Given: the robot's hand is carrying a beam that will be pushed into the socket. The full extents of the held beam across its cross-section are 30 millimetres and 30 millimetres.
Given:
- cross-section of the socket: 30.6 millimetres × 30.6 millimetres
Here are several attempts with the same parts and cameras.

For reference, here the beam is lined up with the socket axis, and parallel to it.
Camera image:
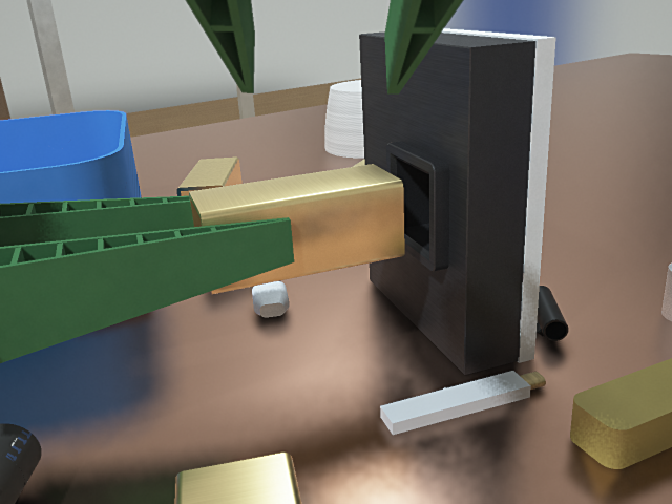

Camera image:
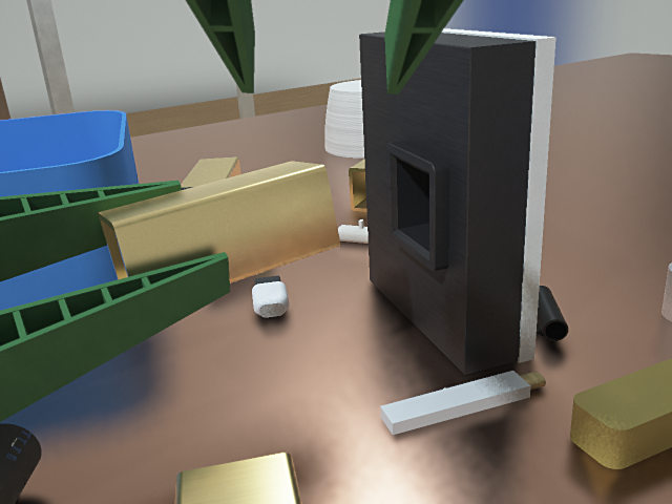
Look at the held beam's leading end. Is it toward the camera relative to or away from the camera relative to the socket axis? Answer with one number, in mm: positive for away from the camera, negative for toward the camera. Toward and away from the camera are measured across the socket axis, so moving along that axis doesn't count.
-3.0
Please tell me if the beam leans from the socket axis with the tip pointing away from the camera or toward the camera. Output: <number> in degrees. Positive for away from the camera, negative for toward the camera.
9
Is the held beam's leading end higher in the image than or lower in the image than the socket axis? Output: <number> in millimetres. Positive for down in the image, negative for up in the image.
-7.0
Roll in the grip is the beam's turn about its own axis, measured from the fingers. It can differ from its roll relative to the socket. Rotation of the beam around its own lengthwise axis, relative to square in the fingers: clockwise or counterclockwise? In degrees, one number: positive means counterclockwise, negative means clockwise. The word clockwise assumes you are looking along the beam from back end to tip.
30
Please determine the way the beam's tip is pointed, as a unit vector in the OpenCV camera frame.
[0.86, -0.30, 0.42]

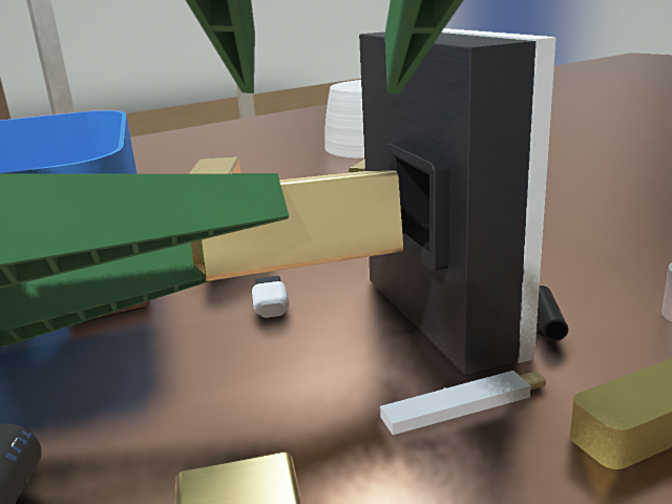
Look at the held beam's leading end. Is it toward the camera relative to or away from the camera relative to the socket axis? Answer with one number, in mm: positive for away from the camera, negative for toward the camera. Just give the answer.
-0.2
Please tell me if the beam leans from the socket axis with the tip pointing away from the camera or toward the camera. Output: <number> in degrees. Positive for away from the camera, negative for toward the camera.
3
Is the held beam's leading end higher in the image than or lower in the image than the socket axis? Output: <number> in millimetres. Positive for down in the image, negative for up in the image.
0.1
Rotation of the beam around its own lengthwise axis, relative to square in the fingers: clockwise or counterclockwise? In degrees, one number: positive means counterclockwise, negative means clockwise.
-28
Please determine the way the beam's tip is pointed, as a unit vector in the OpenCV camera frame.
[0.93, -0.14, 0.34]

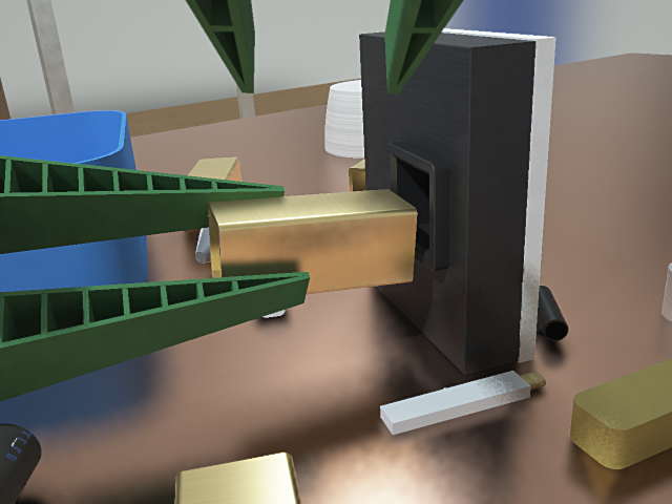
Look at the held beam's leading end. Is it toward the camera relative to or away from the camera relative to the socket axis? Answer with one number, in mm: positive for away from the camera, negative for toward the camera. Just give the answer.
4.1
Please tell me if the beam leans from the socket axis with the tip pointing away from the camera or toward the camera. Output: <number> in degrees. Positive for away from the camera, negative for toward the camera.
0
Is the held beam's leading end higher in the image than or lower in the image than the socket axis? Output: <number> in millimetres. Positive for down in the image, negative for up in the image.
10.6
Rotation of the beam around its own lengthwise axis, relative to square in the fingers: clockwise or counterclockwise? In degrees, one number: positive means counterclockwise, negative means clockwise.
31
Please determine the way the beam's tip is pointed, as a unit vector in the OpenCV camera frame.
[0.95, -0.10, 0.29]

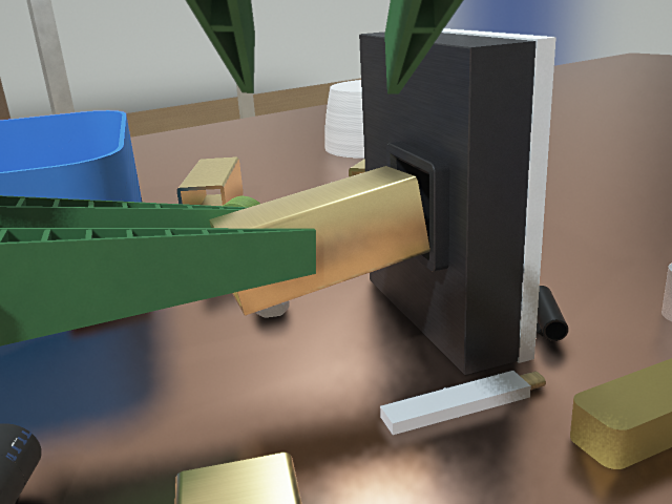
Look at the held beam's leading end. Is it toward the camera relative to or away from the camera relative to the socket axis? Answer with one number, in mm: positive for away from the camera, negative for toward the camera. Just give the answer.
-2.3
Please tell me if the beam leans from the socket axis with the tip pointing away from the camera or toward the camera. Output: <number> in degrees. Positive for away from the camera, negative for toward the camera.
-2
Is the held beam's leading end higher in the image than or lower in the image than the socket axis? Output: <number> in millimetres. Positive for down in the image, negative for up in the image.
0.9
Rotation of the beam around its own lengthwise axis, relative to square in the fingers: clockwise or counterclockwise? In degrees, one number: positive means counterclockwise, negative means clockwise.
0
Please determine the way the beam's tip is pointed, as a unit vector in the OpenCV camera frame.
[0.92, -0.31, 0.24]

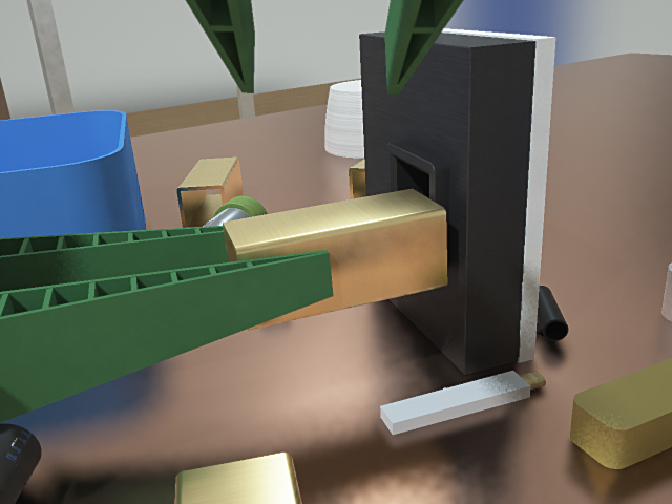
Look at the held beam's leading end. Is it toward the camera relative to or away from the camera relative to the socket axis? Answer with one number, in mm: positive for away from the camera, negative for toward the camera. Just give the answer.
-14.3
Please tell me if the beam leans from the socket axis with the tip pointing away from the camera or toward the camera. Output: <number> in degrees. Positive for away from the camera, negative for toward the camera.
-2
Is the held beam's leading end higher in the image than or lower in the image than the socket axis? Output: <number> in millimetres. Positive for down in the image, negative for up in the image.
12.9
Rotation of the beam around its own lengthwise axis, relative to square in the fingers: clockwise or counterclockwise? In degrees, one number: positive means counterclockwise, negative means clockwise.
0
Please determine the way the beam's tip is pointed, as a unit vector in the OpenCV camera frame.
[0.95, -0.19, 0.26]
